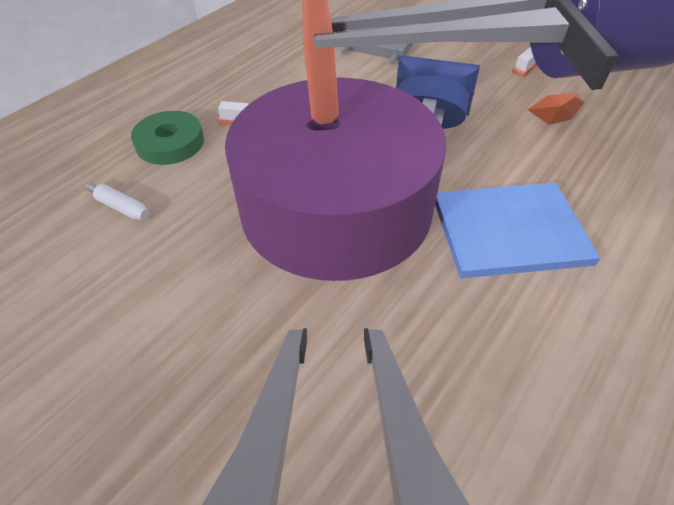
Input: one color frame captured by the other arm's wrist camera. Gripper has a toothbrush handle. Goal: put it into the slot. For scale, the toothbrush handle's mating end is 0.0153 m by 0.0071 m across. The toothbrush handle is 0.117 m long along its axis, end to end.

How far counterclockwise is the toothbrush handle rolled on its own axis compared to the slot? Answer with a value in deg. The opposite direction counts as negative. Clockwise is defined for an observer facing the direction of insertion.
+4

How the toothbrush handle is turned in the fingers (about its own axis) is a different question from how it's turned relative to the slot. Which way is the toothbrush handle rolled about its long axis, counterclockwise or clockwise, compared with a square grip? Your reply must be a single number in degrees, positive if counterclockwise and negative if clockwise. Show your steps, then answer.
Across its lower end, its midline runs from (317, 122) to (333, 120)
Square in the fingers, that would run from (317, 122) to (333, 120)
So it's rolled about 0°
=> 0

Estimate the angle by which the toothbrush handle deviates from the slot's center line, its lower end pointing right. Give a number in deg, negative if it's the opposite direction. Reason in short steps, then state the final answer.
Lower end at (325, 121)
50 mm back along its center line: (317, 32)
If it were straight, that would be at (323, 33)
The difference has a component of 5.5 px left
At about 2.07 px/mm, that's 5.5 / 2.07 = 2.7 mm
Its upper end leans asin(2.7 / 50) = 3° that way, so its lower end points right
=> +3

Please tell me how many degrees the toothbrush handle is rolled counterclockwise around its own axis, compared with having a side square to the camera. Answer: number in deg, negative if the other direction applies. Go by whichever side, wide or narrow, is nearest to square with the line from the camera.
+6

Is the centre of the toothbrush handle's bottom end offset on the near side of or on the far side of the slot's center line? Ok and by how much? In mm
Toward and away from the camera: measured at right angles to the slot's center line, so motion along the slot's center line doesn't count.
far side, 1.2 mm

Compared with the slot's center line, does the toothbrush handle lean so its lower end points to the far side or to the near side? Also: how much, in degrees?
near side, 2 degrees
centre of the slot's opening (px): (323, 124)
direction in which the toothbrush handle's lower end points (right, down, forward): [0.06, 0.66, 0.75]
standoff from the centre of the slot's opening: 1.1 mm
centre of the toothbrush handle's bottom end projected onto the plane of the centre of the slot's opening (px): (325, 123)
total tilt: 3 degrees
